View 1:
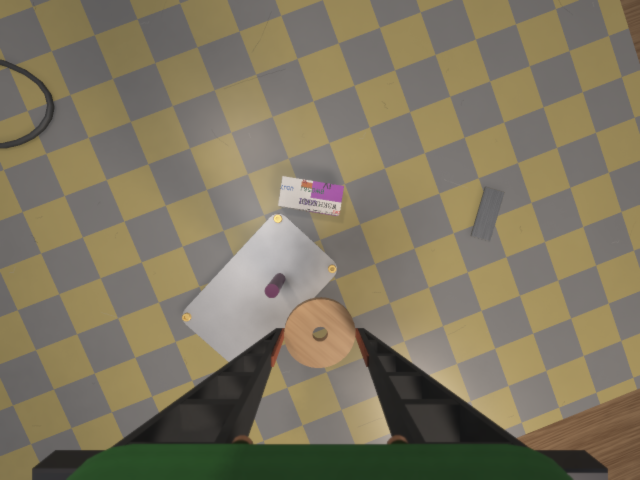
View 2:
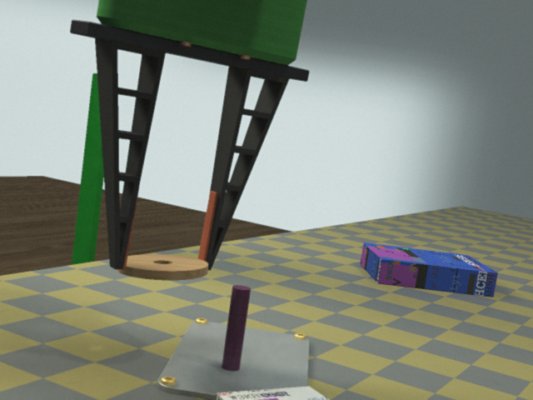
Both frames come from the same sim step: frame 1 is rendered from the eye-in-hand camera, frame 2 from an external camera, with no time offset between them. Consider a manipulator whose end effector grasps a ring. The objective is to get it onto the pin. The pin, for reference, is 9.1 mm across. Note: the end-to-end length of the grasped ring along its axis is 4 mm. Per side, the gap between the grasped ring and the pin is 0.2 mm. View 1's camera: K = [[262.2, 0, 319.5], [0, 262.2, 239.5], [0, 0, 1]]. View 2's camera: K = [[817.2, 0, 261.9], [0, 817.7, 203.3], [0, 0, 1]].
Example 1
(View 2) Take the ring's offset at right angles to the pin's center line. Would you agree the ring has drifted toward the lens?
No

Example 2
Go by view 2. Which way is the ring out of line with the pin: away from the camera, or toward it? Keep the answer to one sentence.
It is out of line away from the camera.

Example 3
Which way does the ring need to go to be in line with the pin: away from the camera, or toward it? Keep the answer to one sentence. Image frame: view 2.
It needs to go toward the camera.

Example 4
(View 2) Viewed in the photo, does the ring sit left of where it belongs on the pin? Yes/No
Yes

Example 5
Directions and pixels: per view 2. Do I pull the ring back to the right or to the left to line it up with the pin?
right

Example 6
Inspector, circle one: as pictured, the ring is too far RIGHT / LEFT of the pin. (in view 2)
Left

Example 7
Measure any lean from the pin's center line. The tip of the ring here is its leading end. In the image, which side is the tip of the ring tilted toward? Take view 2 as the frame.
Right

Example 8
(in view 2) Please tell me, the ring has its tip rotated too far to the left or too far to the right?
Too far to the right.
